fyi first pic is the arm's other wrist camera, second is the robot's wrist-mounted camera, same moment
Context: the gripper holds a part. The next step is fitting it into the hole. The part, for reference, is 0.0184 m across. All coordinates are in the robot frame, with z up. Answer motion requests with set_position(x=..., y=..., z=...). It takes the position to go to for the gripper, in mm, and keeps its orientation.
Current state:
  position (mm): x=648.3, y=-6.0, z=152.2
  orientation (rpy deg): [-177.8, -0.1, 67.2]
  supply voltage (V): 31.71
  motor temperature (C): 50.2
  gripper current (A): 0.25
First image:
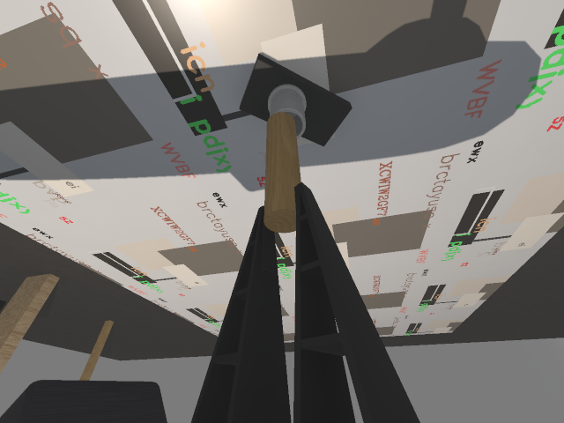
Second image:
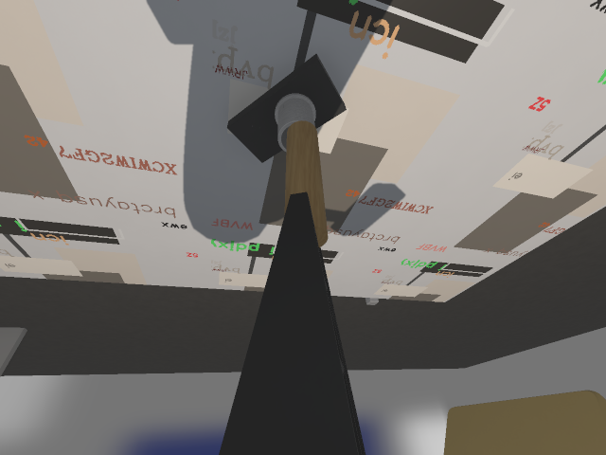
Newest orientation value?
[-177.8, -0.1, 67.2]

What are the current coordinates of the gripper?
x=648.3, y=-6.0, z=152.2

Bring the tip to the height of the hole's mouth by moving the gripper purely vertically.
set_position(x=648.3, y=-6.0, z=151.7)
